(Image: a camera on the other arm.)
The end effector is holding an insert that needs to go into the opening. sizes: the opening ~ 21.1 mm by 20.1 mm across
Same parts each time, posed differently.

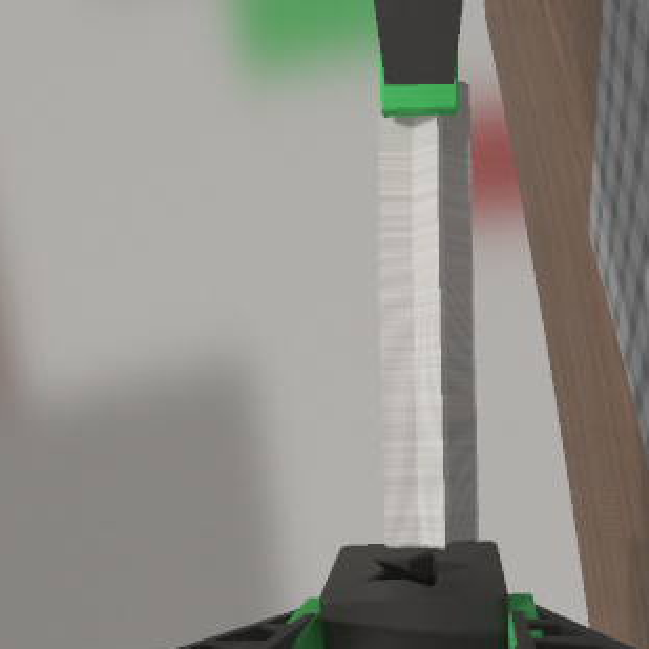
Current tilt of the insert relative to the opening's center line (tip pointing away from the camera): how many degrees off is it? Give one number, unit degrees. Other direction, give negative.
-9
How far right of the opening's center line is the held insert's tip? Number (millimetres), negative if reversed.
3
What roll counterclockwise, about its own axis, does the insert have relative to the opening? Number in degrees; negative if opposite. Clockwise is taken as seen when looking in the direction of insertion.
2
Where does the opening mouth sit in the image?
(415, 567)
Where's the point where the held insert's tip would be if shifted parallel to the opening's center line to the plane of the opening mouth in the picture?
(429, 567)

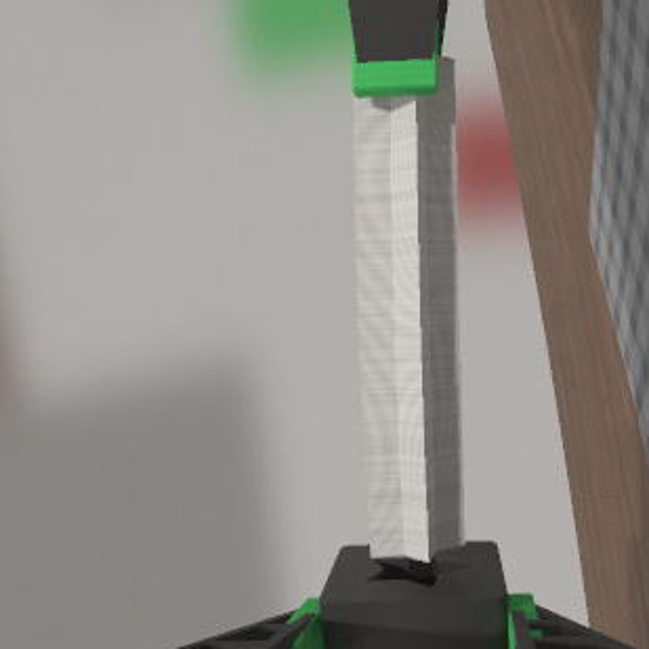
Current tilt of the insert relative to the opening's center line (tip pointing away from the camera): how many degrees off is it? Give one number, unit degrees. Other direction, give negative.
0
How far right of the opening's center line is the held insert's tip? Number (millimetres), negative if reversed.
0
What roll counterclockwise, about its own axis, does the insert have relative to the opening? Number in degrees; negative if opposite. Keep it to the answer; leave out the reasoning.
0
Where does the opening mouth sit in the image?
(415, 567)
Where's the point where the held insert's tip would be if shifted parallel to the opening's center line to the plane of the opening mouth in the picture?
(415, 567)

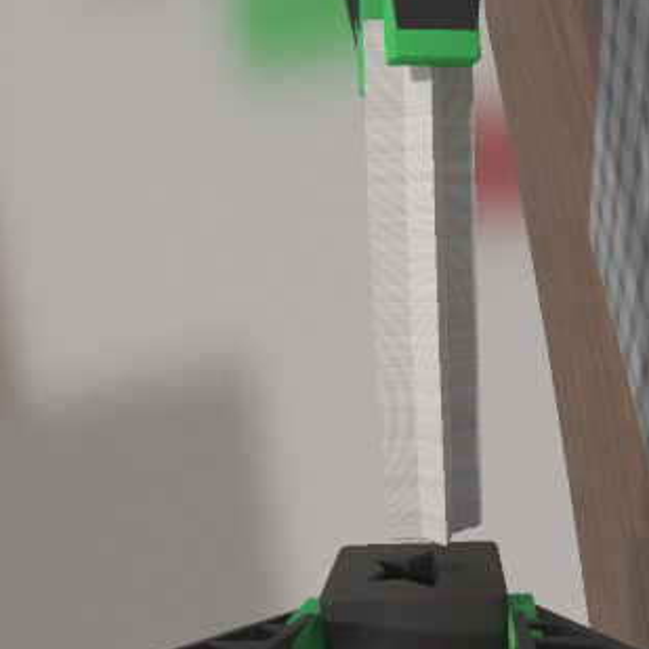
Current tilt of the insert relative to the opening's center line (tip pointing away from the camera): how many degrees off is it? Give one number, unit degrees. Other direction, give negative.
8
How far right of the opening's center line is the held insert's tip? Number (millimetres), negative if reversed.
4
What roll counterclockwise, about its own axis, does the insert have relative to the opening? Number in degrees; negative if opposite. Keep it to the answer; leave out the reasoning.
-1
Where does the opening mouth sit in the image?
(415, 567)
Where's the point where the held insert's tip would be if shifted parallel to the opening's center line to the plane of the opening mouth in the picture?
(433, 564)
